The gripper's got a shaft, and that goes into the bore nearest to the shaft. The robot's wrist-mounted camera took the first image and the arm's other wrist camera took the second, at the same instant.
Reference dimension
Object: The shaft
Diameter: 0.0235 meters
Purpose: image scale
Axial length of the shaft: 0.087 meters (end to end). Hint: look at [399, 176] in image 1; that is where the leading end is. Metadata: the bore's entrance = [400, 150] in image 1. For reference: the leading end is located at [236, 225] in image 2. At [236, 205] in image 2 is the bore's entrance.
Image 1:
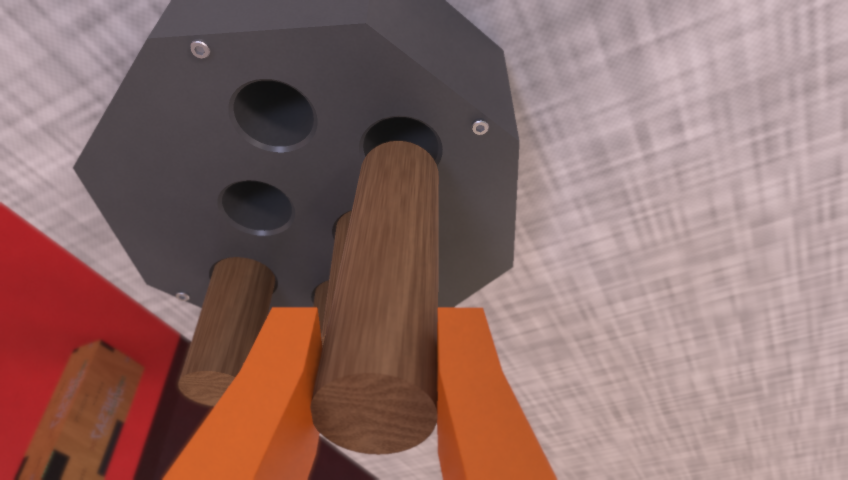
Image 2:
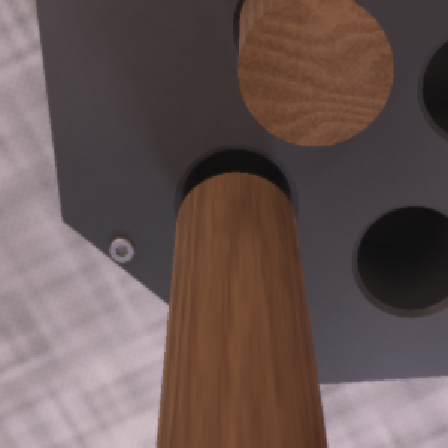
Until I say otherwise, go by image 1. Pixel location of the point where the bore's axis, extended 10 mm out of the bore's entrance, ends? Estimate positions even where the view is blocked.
[399, 171]
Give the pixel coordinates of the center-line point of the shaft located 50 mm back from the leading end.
[387, 284]
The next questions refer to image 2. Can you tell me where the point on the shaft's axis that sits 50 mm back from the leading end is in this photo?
[240, 402]
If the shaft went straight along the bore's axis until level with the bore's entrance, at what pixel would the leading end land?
[236, 205]
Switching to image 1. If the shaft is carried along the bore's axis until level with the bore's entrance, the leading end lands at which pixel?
[400, 150]
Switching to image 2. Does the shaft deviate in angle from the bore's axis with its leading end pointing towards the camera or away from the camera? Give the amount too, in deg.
towards, 10 degrees
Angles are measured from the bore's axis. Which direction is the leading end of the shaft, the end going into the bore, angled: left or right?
left
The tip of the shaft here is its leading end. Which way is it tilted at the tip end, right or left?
left
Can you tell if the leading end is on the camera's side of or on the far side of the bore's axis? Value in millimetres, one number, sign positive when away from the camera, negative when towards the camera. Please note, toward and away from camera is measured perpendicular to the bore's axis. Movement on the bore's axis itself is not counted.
0
